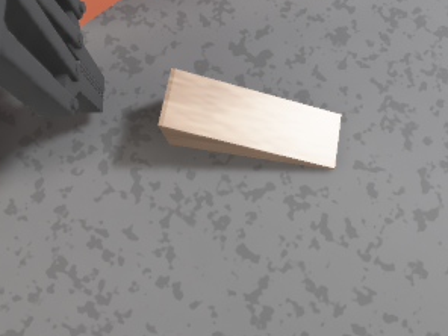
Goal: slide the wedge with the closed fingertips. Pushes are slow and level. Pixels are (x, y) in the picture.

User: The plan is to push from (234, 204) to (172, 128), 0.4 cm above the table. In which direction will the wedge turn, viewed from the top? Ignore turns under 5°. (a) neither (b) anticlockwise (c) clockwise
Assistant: c
